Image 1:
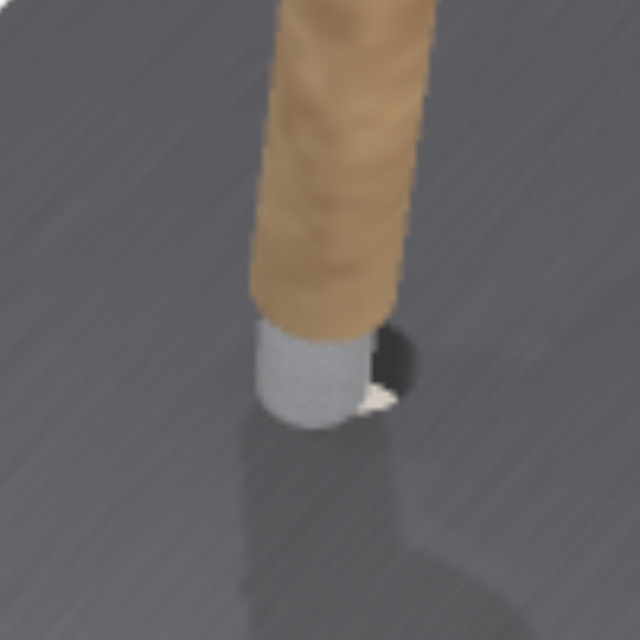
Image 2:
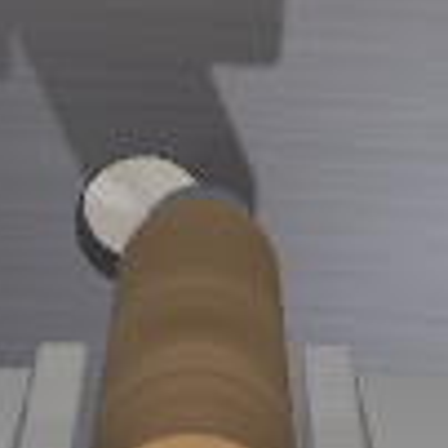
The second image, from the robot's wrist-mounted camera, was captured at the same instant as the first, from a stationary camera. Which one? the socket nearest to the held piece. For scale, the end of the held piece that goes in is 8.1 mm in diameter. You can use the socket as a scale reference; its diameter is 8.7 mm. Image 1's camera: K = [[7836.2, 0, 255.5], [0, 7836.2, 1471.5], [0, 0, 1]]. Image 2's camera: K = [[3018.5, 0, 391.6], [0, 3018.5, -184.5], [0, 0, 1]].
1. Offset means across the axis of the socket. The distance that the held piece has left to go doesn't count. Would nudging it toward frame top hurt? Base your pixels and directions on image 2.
No

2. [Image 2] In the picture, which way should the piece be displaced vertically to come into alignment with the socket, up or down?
Up

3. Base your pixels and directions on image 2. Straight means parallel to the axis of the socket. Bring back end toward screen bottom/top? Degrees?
Toward screen bottom, 2°

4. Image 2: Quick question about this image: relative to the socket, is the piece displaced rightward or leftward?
It's displaced rightward.

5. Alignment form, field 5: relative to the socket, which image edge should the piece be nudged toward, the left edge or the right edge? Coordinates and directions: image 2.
Left edge
